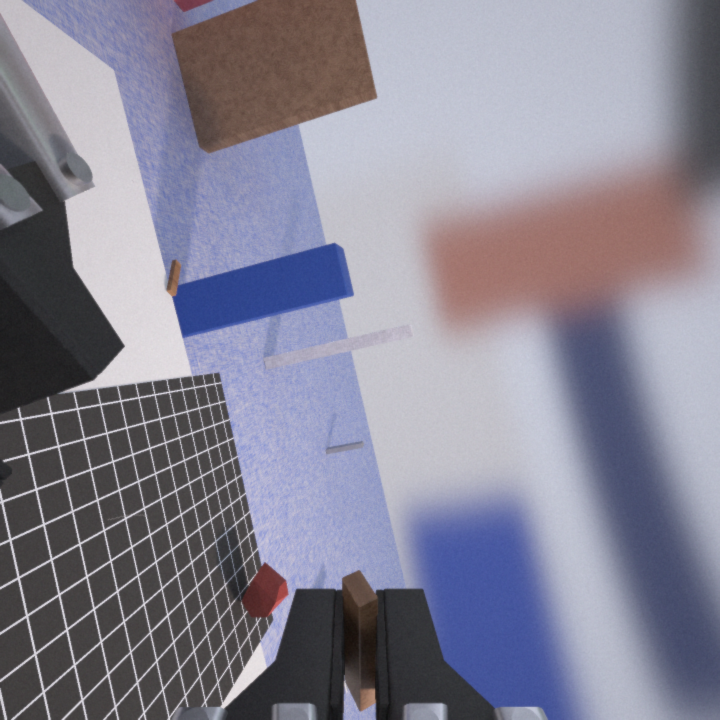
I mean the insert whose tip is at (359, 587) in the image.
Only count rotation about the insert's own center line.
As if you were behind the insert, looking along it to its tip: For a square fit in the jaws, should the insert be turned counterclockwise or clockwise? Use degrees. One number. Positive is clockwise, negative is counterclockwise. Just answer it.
-28
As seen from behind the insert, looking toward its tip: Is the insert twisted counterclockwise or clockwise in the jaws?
Clockwise
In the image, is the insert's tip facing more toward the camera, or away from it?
Toward
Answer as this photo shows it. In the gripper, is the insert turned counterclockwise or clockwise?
Counterclockwise
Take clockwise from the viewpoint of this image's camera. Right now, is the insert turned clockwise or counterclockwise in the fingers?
Counterclockwise
